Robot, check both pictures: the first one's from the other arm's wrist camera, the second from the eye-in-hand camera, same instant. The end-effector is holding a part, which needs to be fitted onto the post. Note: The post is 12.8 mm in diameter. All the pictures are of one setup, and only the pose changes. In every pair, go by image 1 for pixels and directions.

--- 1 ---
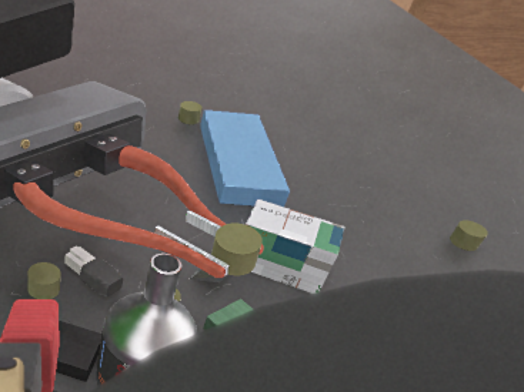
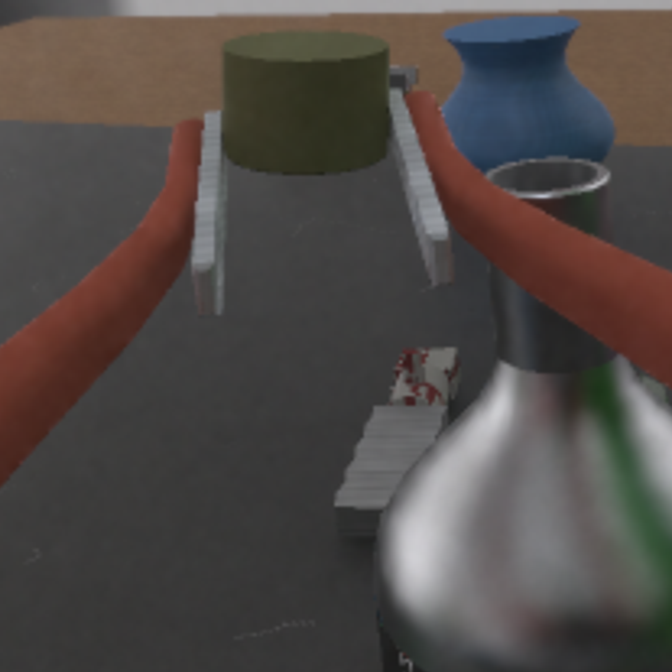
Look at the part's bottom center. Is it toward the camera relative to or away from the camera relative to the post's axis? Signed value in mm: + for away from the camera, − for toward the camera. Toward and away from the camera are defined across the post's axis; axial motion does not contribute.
11.6
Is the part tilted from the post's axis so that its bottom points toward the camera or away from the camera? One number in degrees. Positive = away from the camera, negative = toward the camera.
5

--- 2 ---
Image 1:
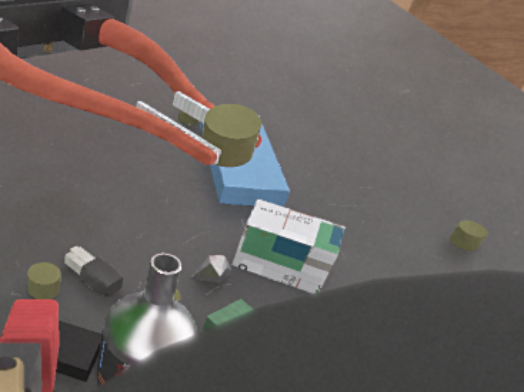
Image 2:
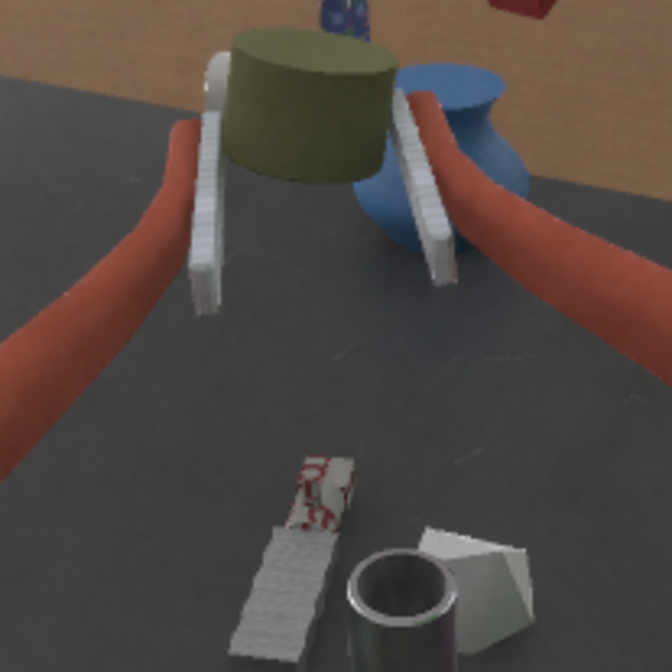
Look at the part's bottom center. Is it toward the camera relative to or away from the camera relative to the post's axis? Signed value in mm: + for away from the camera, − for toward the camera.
3.7
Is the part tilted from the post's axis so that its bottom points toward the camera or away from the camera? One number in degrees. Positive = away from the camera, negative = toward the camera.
11

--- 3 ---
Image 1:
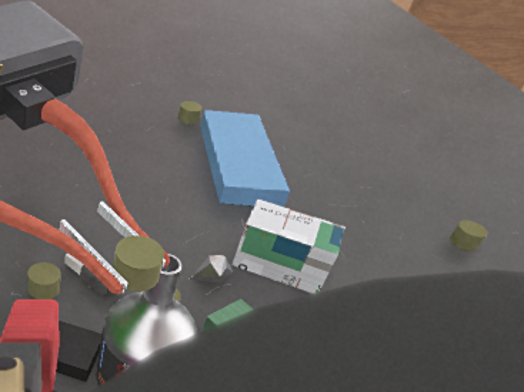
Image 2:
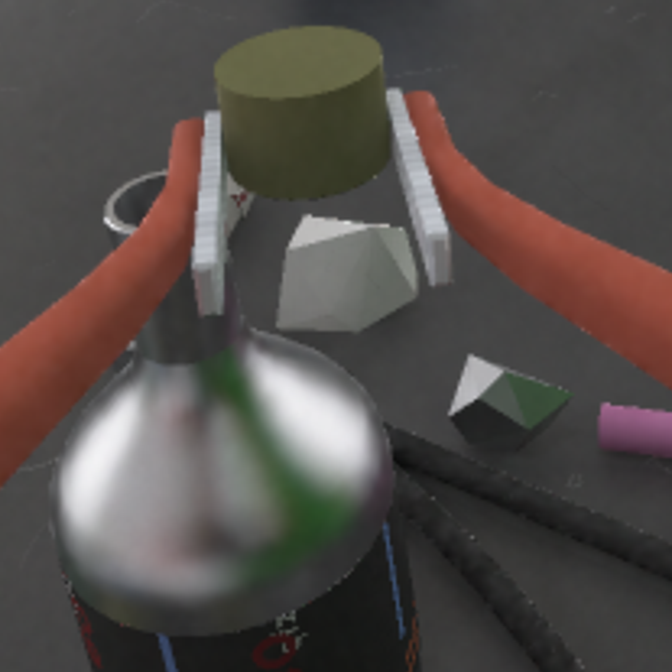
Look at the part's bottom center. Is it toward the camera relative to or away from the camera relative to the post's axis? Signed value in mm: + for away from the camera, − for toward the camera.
-13.4
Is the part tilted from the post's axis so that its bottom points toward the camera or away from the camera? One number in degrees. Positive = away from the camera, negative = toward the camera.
3

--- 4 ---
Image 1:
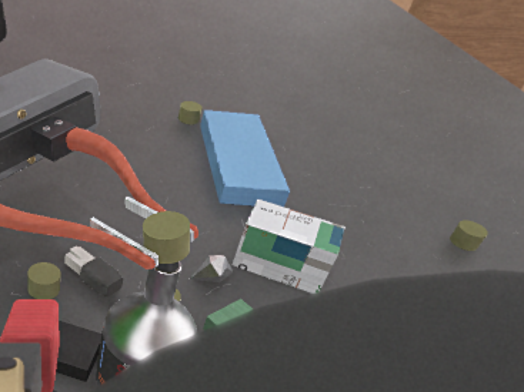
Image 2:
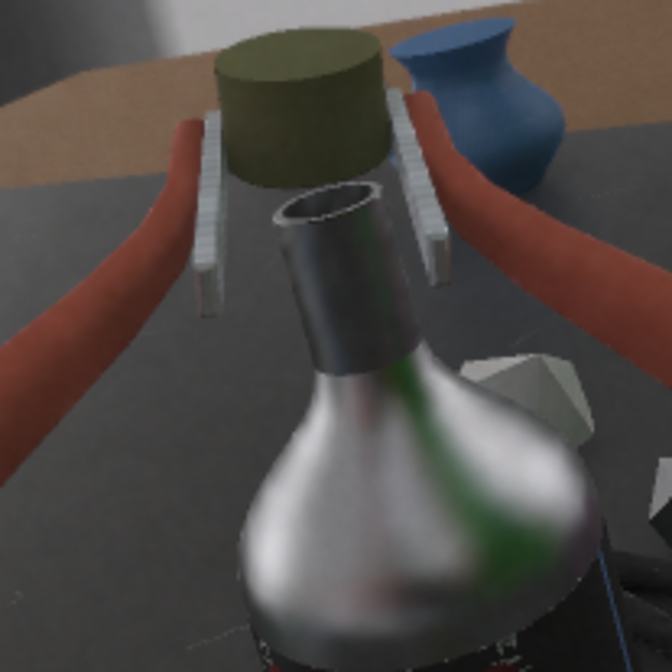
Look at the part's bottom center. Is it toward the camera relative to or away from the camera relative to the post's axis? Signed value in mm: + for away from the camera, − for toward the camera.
1.3
